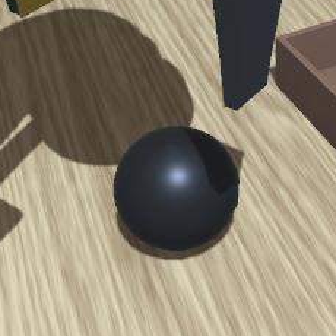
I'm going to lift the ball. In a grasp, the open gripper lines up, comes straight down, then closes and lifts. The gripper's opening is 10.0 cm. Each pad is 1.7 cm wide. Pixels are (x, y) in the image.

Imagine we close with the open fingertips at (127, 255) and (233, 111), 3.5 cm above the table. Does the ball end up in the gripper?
Yes
